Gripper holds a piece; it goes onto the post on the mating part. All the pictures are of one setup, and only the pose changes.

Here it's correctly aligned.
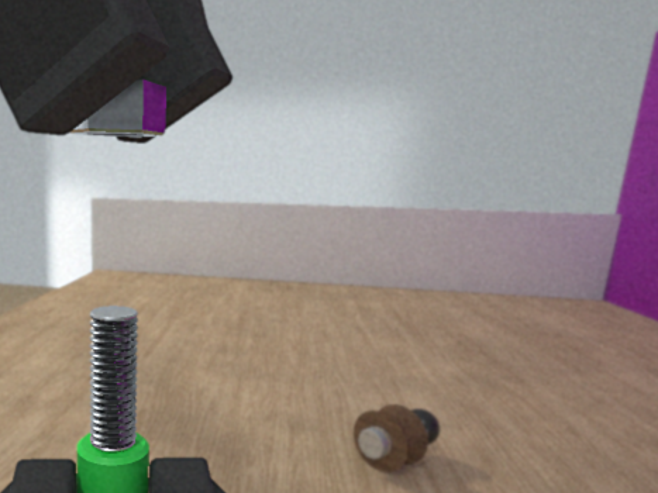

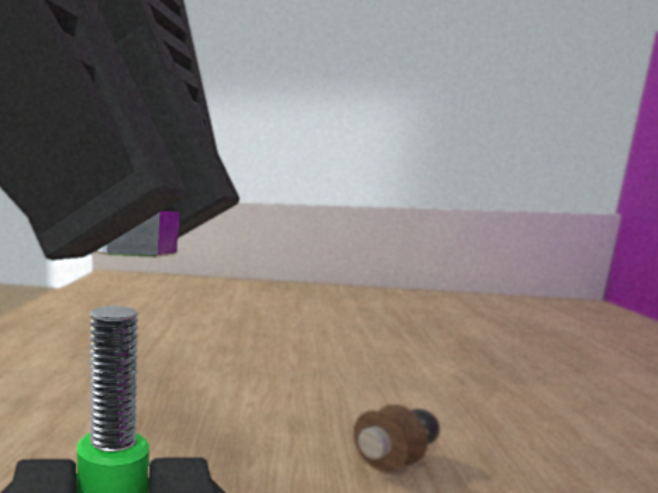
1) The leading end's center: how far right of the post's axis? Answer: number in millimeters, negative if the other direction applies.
1.9
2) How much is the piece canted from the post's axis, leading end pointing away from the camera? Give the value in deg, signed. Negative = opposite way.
-4
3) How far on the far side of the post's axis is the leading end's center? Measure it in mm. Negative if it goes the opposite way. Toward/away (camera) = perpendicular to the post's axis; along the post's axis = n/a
0.8

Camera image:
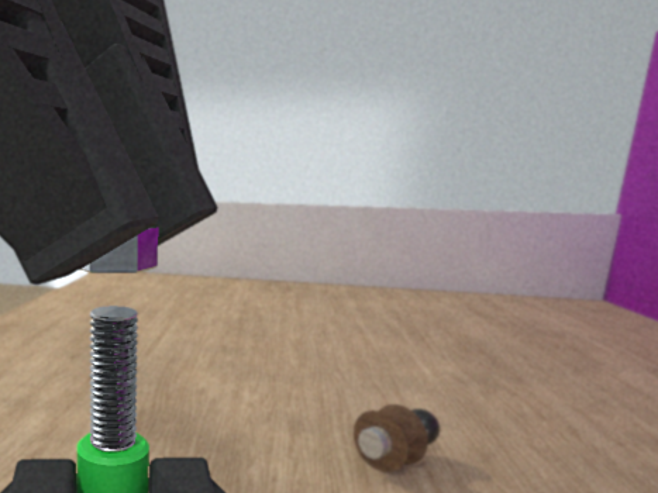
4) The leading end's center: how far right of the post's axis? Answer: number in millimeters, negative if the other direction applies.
-0.1
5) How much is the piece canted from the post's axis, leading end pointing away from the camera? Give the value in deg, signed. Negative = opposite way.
-3
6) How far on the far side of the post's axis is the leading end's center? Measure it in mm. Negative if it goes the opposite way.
4.1

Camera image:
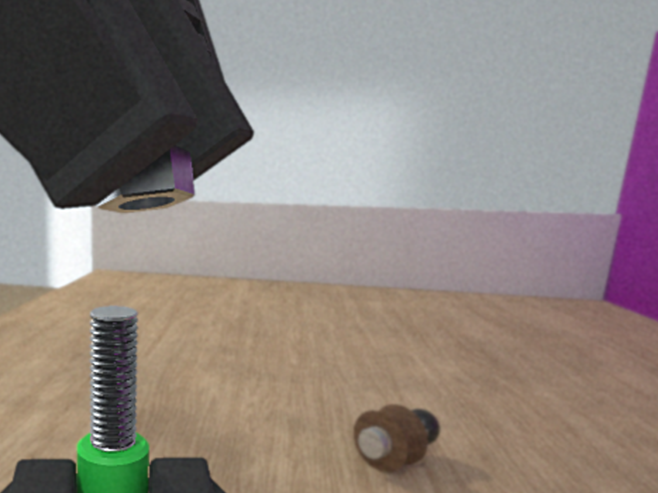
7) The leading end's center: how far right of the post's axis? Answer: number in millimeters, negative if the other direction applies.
3.6
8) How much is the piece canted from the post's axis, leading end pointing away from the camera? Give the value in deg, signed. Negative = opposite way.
-15
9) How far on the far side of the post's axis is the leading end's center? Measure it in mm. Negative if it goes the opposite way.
-2.1

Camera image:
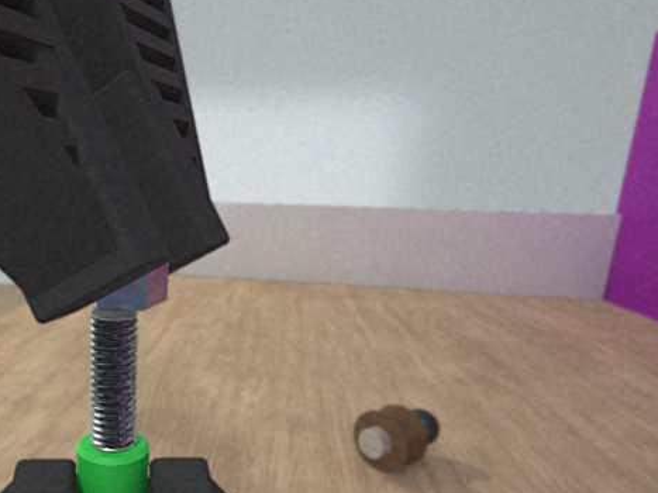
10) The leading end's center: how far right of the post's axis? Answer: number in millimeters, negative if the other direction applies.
0.9
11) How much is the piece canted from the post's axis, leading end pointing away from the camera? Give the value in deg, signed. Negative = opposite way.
0
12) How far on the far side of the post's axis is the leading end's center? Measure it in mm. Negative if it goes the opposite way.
0.8

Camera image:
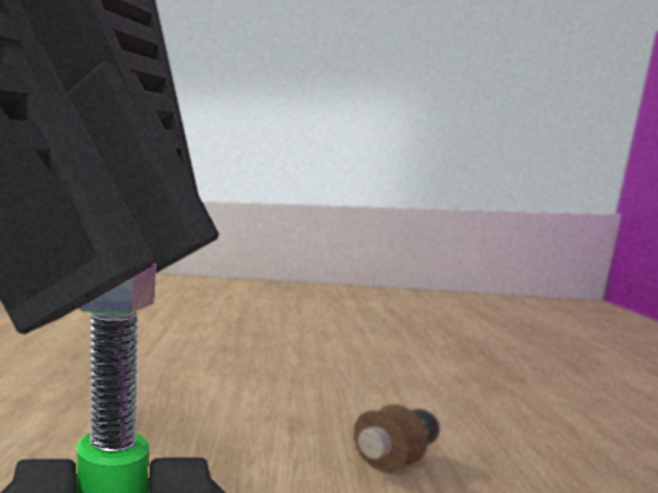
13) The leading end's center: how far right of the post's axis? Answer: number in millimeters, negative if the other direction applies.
-0.8
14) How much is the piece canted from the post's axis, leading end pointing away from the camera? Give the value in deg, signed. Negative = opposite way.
-2
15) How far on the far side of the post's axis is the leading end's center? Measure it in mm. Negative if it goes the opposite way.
-1.5

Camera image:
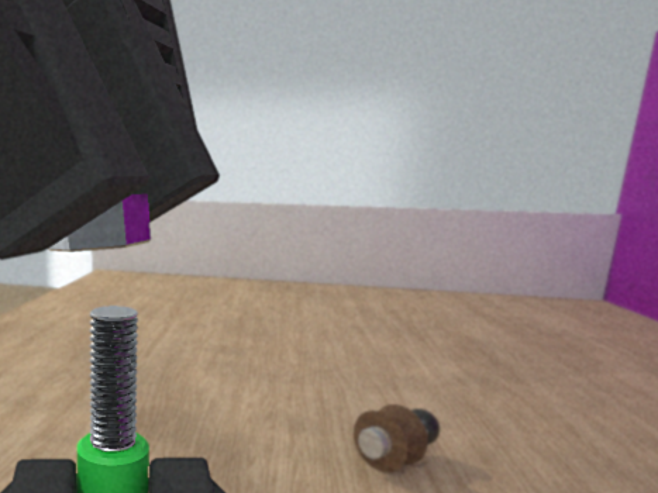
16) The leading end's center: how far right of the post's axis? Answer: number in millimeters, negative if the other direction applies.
-1.6
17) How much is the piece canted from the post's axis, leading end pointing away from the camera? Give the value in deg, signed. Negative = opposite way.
-4
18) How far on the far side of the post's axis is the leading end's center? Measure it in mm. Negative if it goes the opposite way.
-5.6

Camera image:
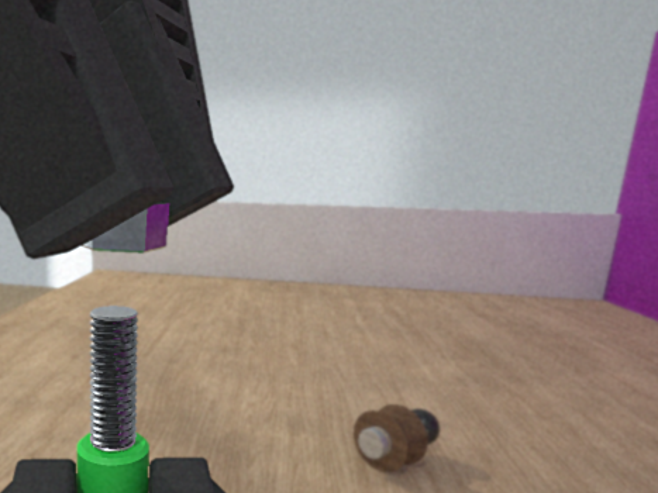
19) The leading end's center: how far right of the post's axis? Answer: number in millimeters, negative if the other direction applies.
0.4
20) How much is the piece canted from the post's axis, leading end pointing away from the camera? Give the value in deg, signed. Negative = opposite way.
0
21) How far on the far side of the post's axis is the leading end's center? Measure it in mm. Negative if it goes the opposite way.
-1.4
